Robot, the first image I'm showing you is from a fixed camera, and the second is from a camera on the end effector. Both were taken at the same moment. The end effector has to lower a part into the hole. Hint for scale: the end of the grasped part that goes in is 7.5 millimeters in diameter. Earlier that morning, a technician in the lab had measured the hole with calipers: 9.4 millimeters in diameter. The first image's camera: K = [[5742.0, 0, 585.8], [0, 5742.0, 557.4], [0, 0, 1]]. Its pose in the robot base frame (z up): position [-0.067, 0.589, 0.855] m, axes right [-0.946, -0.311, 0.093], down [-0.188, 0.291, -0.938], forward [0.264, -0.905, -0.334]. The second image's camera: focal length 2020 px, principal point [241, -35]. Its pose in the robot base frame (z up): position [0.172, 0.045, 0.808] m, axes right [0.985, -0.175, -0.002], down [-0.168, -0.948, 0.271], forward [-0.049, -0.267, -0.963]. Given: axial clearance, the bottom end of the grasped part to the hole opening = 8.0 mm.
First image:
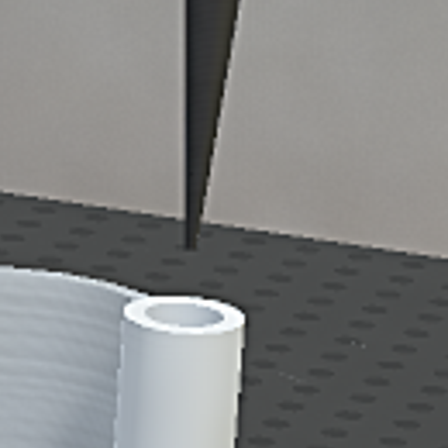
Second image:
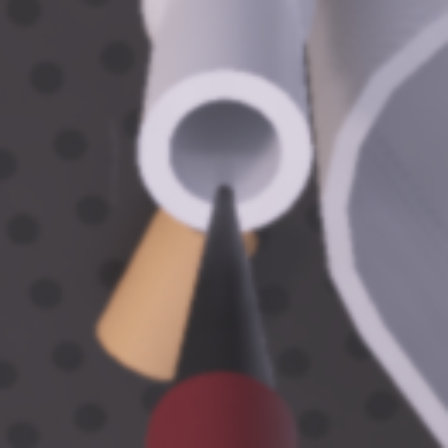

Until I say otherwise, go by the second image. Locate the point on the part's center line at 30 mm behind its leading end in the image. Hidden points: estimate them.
[222, 386]

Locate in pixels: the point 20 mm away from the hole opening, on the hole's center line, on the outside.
[222, 252]

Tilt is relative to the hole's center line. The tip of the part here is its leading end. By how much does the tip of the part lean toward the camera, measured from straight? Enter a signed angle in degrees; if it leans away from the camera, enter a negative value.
2.1°

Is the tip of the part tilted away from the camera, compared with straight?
No

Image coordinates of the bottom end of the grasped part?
[224, 193]

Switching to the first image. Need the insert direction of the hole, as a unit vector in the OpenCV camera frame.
[-0.09, 0.94, 0.33]

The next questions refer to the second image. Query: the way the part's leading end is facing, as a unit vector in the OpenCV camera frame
[0.00, -0.31, 0.95]

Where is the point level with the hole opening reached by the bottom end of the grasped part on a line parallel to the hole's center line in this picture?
[225, 156]

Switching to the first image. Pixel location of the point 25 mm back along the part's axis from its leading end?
[208, 40]

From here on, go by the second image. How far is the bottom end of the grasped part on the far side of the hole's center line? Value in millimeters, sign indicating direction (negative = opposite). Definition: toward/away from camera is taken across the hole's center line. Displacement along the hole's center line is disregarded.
0.3

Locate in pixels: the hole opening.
[225, 152]

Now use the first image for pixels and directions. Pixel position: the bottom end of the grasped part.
[190, 248]

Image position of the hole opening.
[184, 314]

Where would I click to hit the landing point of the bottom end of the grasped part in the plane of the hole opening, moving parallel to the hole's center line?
[185, 314]

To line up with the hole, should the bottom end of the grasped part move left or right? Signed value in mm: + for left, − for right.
0.1
